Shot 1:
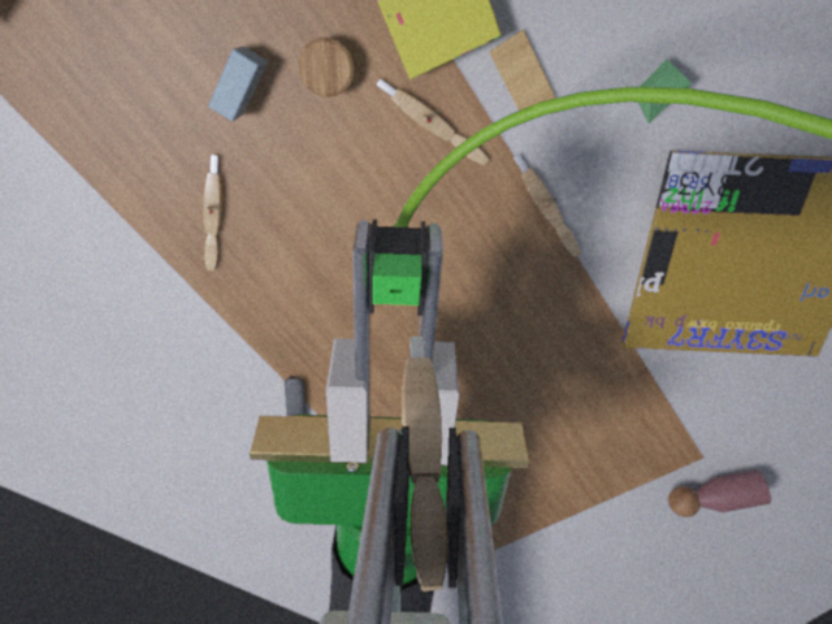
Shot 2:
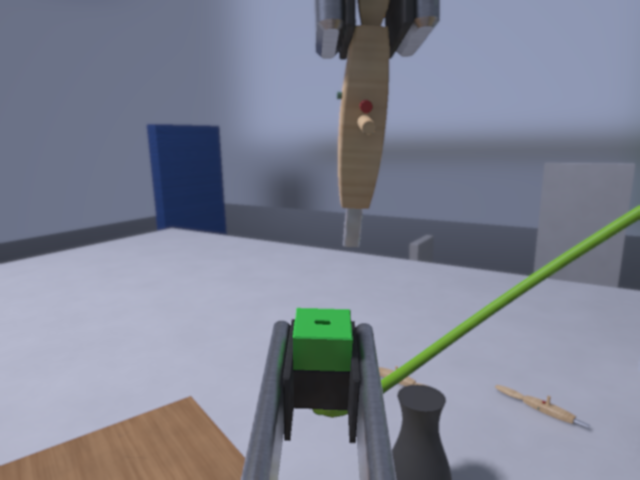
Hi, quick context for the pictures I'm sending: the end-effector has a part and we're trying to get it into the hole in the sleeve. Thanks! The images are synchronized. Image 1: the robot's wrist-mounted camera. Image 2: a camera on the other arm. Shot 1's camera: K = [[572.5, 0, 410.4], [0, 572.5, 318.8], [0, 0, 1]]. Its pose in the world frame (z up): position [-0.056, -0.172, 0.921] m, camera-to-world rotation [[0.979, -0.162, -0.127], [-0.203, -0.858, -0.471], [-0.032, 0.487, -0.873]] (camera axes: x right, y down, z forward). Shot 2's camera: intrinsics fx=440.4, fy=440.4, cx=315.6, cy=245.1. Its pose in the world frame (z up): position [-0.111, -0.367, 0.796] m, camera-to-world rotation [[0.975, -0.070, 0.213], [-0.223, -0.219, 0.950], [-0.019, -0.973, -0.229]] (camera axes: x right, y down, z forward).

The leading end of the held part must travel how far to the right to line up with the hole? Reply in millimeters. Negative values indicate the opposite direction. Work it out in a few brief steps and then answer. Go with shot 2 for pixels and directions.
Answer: Tip at (351, 245), hole at (323, 322)
Gap along the axis ≈ 23.3 mm
Pushed straight in, it lands at (346, 317)
Its miss has a component of 23.5 px to the right
Scale that way ≈ 3.56 px/mm
Offset = 23.5 / 3.56 = 6.6 mm
So: -6.6
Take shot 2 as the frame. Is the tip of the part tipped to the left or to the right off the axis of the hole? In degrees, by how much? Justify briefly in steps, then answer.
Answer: Tip at (351, 245)
50 mm back along its center line: (370, 29)
If it were straight, that would be at (364, 29)
The difference has a component of 7.2 px to the right
At about 4.87 px/mm, that's 7.2 / 4.87 = 1.5 mm
Its back end leans asin(1.5 / 50) = 2° that way, so its tip points to the left
So: 2° left
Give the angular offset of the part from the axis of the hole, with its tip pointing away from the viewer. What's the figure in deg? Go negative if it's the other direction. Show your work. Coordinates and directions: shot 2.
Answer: If it were straight, the part would be seen about 60° from end-on
It's seen about 66° from end-on
Its back end leans 66 - 60 = 6° away from the viewer, so its tip points toward the viewer
So: -6
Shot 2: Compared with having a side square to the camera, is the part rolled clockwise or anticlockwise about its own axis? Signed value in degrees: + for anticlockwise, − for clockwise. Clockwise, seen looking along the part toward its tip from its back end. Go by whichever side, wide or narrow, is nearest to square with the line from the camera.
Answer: 8
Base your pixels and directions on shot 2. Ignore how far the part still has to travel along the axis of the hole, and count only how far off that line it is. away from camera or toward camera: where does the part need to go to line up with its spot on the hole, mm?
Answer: toward camera, 2.6 mm
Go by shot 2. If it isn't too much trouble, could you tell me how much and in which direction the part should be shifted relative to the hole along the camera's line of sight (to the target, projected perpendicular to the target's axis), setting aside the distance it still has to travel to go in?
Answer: 2.6 mm toward the camera
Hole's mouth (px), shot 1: (396, 291)
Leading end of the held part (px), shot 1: (416, 338)
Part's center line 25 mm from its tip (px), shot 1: (420, 398)
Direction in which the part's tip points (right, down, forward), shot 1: [-0.03, -0.64, 0.77]
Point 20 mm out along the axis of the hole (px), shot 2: (324, 261)
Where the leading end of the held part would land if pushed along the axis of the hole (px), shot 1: (416, 287)
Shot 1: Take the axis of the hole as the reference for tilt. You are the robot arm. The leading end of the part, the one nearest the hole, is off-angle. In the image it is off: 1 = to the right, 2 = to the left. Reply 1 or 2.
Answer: 2
